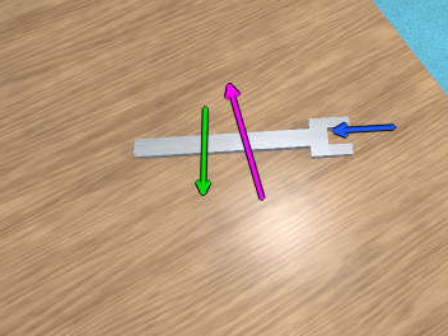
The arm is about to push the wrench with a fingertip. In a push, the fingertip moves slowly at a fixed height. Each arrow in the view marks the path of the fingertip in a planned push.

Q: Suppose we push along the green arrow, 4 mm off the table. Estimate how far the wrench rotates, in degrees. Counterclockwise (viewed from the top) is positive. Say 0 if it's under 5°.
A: 33

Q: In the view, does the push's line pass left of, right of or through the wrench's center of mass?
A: Left of it

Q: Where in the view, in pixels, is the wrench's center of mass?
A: (254, 142)

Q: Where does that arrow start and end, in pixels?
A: From (205, 108) to (203, 192)
